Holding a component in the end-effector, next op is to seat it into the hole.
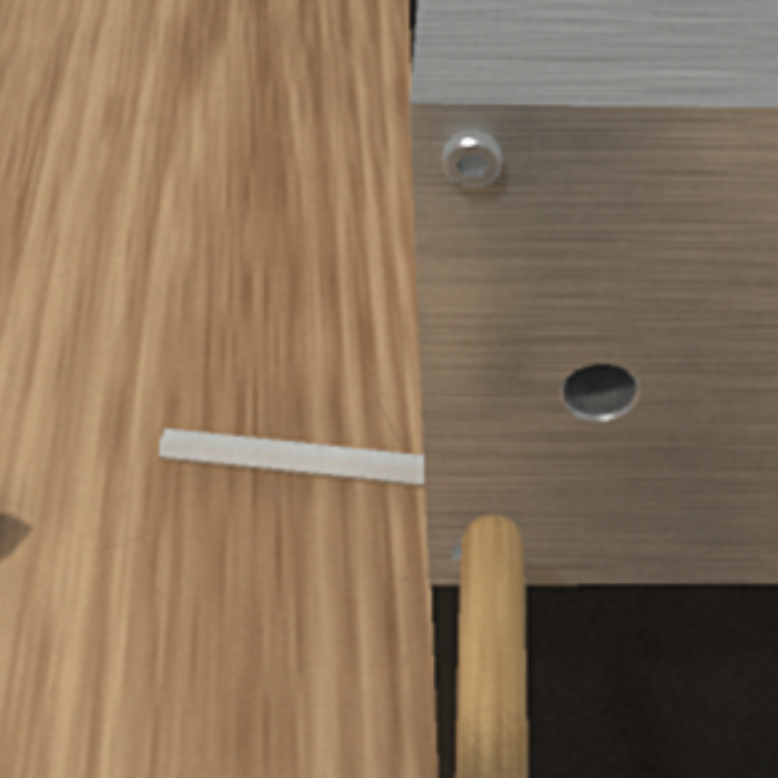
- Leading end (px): (492, 521)
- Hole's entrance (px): (600, 392)
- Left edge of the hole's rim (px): (563, 394)
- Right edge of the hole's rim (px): (636, 391)
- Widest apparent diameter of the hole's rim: 73 px
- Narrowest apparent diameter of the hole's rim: 51 px
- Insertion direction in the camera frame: [-0.03, -0.65, 0.76]
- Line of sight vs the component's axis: 51.8 deg
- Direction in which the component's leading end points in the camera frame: [-0.03, -0.67, 0.74]
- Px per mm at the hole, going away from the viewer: 6.7
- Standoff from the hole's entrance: 10.1 mm
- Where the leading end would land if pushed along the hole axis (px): (492, 448)
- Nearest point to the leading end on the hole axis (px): (606, 465)
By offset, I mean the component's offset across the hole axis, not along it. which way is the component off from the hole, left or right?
left
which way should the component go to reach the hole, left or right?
right
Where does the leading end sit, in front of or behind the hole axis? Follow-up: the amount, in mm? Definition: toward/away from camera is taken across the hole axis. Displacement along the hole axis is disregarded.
8.0 mm behind
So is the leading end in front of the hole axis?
No
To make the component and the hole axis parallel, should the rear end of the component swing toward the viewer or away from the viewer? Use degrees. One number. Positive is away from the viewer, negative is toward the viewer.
-1.1
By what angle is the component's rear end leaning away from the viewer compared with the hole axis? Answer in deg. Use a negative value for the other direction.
1.1
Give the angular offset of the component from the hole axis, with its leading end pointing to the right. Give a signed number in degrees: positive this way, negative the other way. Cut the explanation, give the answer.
0.2
